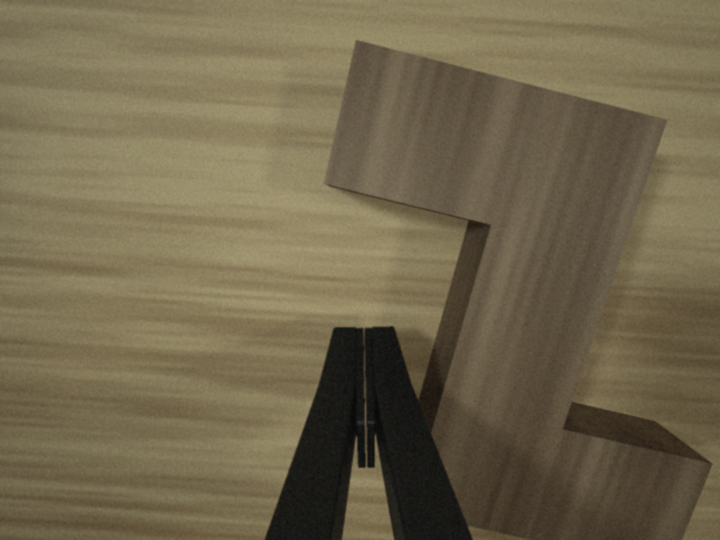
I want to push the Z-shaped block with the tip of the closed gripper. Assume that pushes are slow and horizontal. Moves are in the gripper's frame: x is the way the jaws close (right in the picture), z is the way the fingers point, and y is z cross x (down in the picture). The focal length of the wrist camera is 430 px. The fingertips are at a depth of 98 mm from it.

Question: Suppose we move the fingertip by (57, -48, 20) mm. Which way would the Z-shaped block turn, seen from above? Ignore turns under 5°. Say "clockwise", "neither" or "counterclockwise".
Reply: clockwise

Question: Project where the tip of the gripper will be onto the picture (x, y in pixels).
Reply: (635, 103)
